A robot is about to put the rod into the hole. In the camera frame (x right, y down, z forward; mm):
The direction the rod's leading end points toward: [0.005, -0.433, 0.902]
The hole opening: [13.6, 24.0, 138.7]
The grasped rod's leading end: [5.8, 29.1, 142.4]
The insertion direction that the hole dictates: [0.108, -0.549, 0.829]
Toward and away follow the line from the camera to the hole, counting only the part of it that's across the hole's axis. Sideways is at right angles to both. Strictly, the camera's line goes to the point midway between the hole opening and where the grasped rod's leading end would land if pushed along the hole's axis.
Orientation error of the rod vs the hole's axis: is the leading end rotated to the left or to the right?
Left
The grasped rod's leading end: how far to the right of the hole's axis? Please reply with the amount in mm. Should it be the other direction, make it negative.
-7.7
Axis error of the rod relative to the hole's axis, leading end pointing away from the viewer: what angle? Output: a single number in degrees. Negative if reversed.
8
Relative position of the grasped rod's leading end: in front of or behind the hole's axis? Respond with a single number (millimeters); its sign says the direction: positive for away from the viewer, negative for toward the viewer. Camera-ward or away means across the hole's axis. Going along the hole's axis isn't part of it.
6.5
